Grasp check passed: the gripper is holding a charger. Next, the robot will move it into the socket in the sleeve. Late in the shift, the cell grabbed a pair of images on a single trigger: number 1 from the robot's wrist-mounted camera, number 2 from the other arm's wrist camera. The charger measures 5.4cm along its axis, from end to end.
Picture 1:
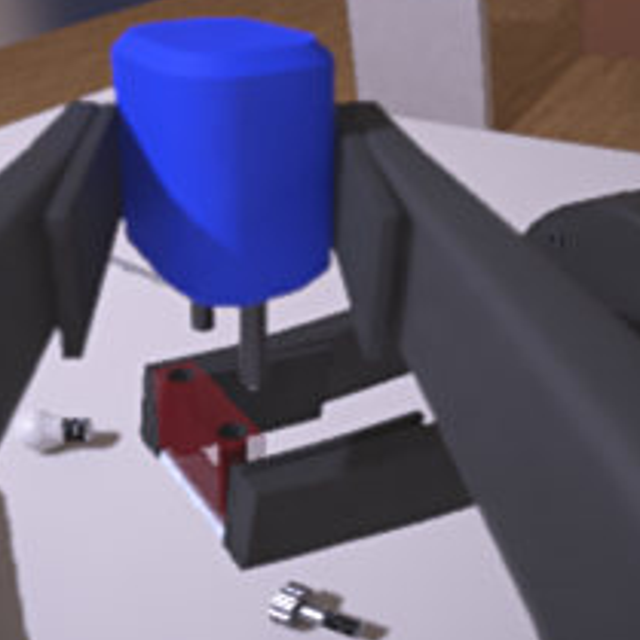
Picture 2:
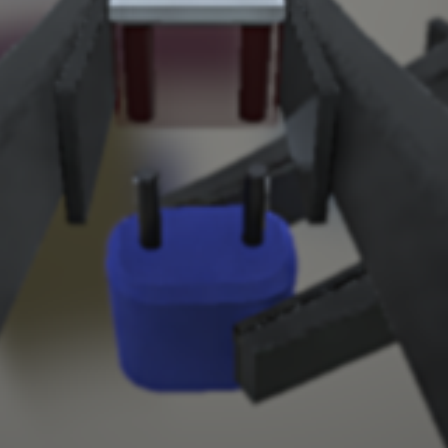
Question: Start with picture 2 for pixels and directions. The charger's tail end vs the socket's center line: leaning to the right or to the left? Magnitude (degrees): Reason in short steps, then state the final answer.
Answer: Leading end at (202, 172)
50 mm back along its center line: (201, 342)
If it were straight, that would be at (201, 342)
The difference has a component of 0.0 px to the left
At about 4.65 px/mm, that's 0.0 / 4.65 = 0.0 mm
Its tail end leans asin(0.0 / 50) = 0° that way
=> 0 degrees
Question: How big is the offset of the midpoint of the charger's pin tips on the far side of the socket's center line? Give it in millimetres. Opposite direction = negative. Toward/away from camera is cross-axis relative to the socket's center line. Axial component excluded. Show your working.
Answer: Picture 2: leading end at (202, 172), socket at (197, 115)
Picture 1: leading end at (227, 353), socket at (205, 401)
Let g be the gap along the axis, d the offset away from picture 2's camera, and s the offset to the right in picture 2
s ≈ 1.0 mm
In picture 2 it looks 9.9 mm out along the axis: 0.82 g - 0.57 d = 9.9
In picture 1 it looks 3.9 mm across the axis (right is positive): -0.9 d + 0.43 s = 3.9
Solving: g = 9.4 mm, d = -3.9 mm
=> -3.9
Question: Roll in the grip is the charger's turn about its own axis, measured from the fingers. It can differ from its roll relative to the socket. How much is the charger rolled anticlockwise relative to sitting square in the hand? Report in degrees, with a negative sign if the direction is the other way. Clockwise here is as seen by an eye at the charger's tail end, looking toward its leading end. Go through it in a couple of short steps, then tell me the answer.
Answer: Across its leading end, its midline runs from (135, 173) to (269, 169)
Square in the fingers, that would run from (141, 192) to (259, 152)
So it's rolled about 26° anticlockwise
=> 26
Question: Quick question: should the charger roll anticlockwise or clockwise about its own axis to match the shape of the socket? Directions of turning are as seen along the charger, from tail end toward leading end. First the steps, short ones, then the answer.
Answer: Across its leading end, its midline runs from (135, 173) to (269, 169)
Matched to the socket, that would run from (135, 171) to (269, 171)
So it's rolled about 2° clockwise
=> Anticlockwise
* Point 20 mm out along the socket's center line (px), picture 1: (201, 302)
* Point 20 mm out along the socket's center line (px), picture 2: (197, 202)
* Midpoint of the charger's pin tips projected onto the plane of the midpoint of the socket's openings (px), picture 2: (202, 128)
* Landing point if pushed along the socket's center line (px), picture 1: (228, 398)
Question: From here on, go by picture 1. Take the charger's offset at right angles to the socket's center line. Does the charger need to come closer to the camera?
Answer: Yes.
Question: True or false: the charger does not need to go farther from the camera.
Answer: True
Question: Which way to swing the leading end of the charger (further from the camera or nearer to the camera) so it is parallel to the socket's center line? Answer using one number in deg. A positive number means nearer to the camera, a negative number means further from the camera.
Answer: 0
